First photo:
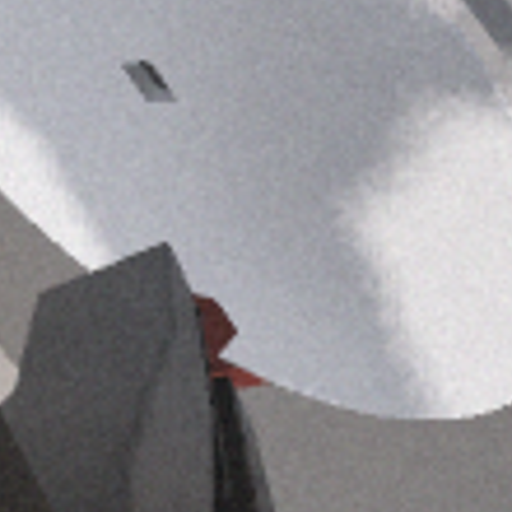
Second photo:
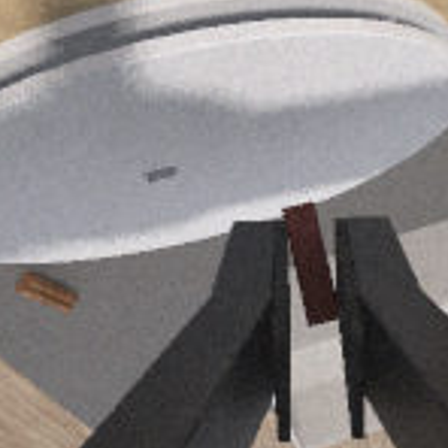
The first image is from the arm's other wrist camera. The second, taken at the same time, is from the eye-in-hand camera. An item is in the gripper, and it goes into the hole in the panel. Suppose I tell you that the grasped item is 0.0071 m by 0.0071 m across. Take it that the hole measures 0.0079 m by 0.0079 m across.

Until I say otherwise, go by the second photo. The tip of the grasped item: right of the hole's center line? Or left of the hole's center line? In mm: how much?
right, 28.4 mm
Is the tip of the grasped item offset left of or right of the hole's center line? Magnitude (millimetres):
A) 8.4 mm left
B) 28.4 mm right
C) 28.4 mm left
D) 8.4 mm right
B
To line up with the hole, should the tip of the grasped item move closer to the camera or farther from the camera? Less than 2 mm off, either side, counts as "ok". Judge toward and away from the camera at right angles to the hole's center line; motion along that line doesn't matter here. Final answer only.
farther
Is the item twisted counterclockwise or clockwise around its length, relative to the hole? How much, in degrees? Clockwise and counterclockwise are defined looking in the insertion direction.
Can't tell exactly from this view: somewhere between 14° clockwise and 24° counterclockwise. I'd look again from closer, or from another side.
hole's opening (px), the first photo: (148, 83)
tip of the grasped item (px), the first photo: (213, 312)
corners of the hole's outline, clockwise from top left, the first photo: (118, 64), (149, 61), (178, 102), (147, 104)
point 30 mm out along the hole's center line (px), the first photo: (17, 225)
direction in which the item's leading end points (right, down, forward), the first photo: [0.66, -0.64, 0.39]
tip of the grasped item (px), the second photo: (297, 207)
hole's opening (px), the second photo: (161, 174)
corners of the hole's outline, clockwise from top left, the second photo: (141, 174), (174, 165), (180, 174), (148, 182)
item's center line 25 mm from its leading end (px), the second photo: (324, 321)
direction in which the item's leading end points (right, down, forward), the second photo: [-0.23, -0.93, 0.29]
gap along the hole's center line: 18.4 mm
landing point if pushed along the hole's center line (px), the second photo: (276, 132)
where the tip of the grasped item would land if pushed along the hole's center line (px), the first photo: (281, 223)
